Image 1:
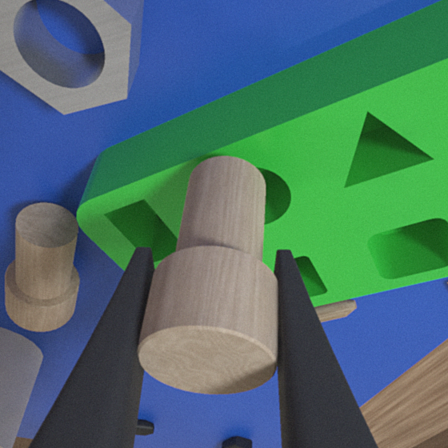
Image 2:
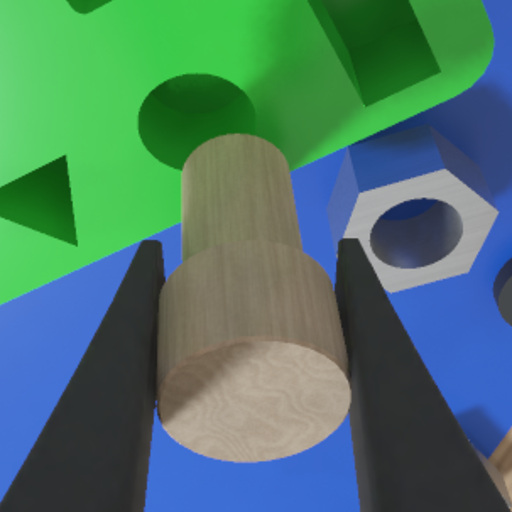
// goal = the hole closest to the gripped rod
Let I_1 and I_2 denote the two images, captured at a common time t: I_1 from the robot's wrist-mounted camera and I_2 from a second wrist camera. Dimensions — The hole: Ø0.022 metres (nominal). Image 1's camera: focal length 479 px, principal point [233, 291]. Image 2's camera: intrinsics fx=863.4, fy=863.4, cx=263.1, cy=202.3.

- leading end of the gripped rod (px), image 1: [227, 187]
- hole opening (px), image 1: [252, 198]
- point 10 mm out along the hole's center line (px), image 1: [250, 223]
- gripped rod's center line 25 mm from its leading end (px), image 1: [218, 260]
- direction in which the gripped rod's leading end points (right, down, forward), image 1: [0.07, -0.80, 0.59]
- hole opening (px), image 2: [197, 124]
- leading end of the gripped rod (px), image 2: [235, 178]
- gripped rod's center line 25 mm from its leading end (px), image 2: [244, 271]
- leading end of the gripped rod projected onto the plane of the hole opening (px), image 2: [234, 160]
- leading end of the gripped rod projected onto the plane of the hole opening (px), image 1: [228, 173]
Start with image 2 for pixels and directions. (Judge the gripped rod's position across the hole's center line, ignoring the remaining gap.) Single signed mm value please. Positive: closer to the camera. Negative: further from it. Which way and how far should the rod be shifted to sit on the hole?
8.5
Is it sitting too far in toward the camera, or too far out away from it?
Too far out away from it
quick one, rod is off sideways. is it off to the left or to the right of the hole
to the right
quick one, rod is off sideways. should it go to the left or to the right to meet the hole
to the left
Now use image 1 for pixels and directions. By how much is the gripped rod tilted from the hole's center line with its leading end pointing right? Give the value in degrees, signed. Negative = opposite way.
0
